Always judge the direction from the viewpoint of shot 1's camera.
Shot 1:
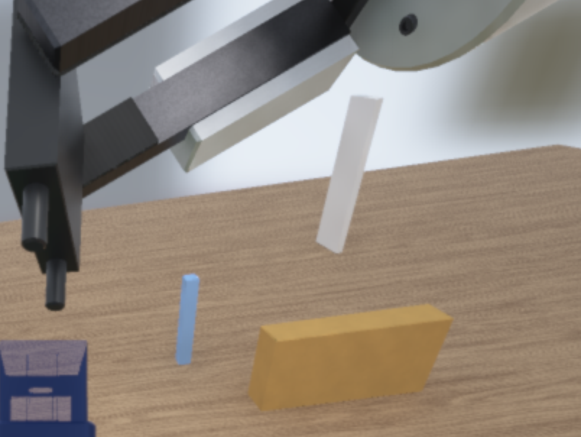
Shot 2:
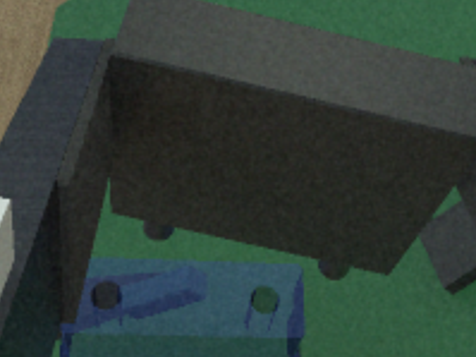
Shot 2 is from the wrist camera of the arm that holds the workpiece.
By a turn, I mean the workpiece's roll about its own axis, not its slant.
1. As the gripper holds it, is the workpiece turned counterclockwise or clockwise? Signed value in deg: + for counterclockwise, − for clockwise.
+10.6
